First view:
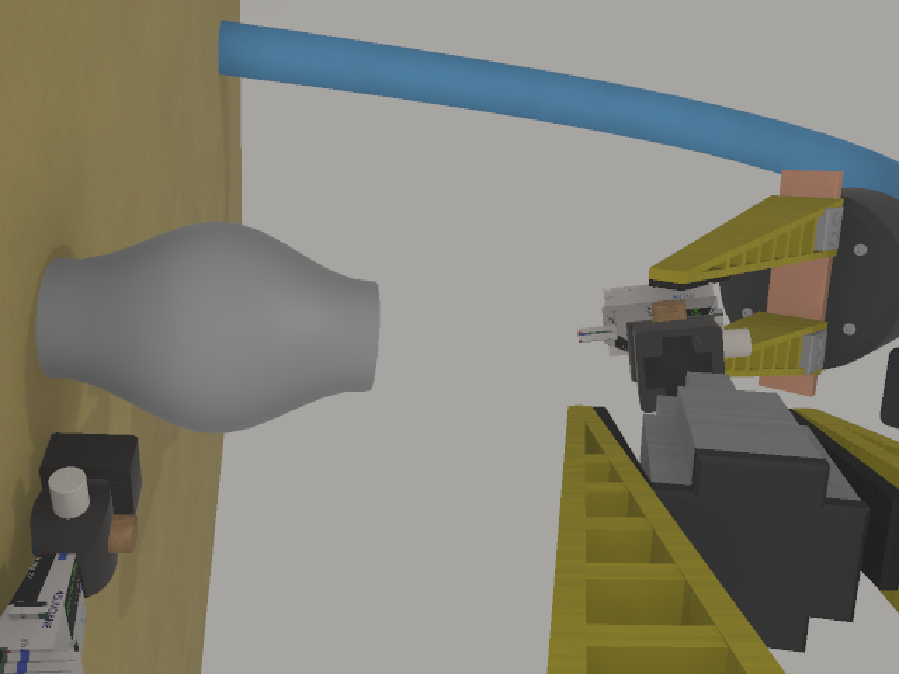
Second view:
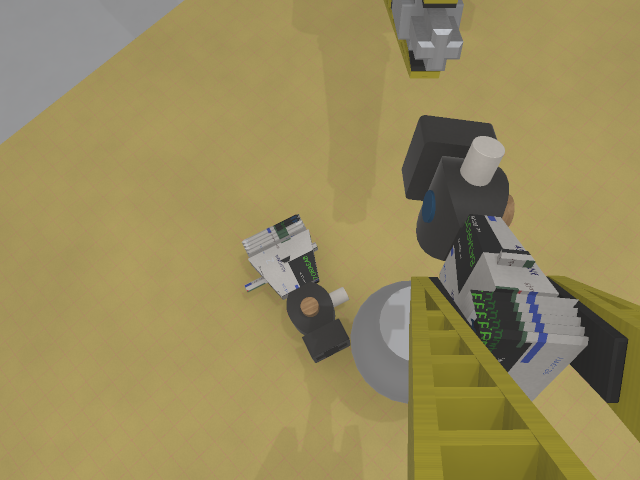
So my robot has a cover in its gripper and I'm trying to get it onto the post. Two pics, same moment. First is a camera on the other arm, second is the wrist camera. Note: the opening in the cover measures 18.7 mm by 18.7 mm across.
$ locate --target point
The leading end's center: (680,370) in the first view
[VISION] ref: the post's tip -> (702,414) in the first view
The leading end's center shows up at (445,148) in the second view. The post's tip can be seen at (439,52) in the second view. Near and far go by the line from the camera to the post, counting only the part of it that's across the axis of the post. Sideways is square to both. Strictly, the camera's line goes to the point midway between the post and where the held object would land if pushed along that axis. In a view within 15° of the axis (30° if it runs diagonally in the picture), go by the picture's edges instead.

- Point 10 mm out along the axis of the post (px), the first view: (696,398)
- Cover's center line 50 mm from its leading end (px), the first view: (664,330)
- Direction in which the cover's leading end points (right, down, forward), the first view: [-0.18, 0.22, -0.96]
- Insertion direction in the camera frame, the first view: [-0.20, 0.23, -0.95]
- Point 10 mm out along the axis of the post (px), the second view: (443,66)
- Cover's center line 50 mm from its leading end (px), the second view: (476,279)
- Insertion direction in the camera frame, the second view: [-0.01, -0.74, 0.68]
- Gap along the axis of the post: 60 mm
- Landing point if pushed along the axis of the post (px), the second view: (419,48)
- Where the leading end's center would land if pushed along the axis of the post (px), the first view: (708,455)
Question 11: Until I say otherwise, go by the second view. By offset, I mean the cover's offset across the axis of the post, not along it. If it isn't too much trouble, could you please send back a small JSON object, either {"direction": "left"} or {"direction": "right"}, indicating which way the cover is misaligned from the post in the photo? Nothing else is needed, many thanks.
{"direction": "left"}
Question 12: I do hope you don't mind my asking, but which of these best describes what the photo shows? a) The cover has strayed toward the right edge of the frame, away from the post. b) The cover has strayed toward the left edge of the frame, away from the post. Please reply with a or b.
b
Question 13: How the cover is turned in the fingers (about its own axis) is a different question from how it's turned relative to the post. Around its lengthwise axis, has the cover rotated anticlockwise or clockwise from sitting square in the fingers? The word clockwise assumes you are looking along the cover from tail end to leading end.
Clockwise
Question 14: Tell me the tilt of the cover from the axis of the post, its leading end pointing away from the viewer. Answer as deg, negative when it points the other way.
-1
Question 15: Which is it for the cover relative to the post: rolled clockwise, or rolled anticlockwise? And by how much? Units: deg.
Clockwise, 8°
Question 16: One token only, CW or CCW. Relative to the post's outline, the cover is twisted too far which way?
CW
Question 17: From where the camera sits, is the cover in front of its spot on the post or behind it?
in front
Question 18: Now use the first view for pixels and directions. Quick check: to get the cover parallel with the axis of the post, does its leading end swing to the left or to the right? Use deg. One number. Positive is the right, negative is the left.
-1
